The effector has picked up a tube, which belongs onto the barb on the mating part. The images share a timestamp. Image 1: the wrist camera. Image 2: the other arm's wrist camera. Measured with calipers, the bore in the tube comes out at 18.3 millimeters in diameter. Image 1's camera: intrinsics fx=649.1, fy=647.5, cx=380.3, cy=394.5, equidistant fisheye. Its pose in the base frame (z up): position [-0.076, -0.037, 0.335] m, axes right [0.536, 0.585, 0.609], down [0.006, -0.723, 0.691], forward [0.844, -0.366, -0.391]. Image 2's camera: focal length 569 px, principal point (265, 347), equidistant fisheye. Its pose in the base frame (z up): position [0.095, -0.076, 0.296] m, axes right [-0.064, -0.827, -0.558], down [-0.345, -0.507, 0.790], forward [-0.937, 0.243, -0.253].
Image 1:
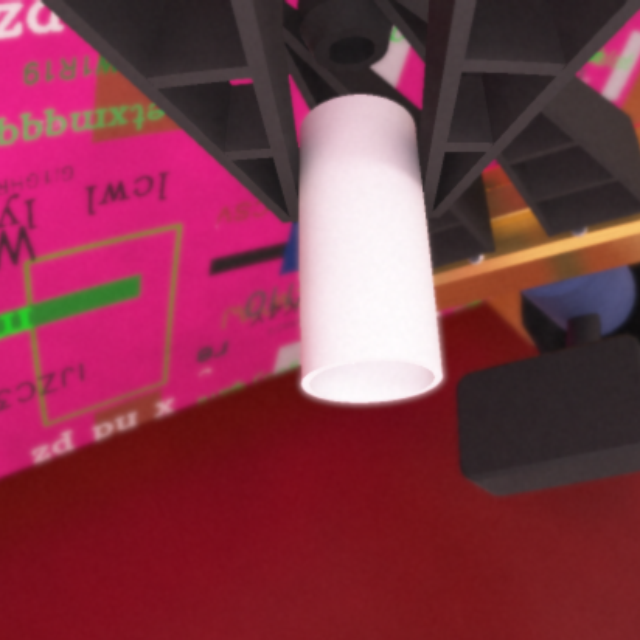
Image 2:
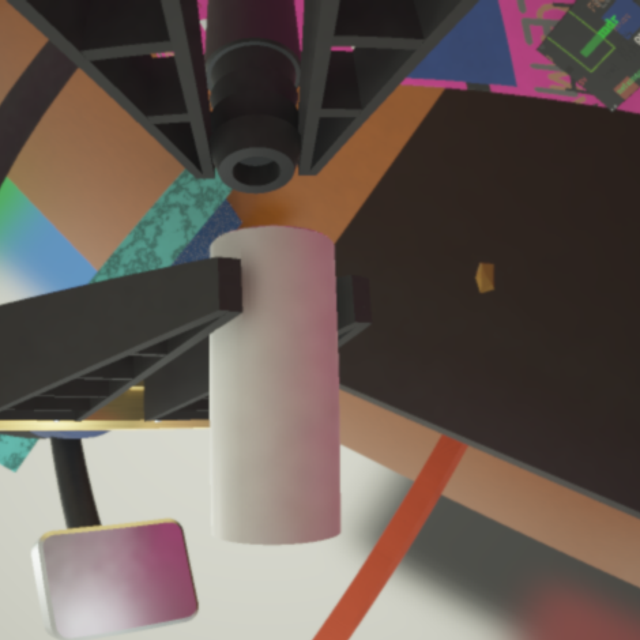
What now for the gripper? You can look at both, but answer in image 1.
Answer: Tilt the tube's tail end 4 deg right and 11 deg to the far side, pivoting on its leading end. Shift the tube 1.4 mm right and 2.0 mm to the near side. Then guide it straight on.
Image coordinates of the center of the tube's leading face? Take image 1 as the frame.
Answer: (357, 132)
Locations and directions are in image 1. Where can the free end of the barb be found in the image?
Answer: (351, 50)
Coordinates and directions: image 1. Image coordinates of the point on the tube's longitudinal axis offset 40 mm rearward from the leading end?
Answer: (369, 339)
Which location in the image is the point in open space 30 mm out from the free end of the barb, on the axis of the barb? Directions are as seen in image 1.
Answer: (375, 192)
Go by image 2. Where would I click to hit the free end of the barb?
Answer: (256, 171)
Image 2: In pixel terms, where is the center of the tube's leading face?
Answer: (272, 246)
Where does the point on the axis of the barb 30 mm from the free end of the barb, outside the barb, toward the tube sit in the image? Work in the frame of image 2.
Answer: (261, 321)
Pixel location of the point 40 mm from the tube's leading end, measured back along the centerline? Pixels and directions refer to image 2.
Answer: (275, 490)
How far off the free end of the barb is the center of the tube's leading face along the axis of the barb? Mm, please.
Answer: 16.9 mm
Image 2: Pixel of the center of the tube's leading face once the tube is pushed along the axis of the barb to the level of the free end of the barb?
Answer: (268, 167)
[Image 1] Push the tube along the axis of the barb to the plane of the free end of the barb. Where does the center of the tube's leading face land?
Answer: (344, 58)
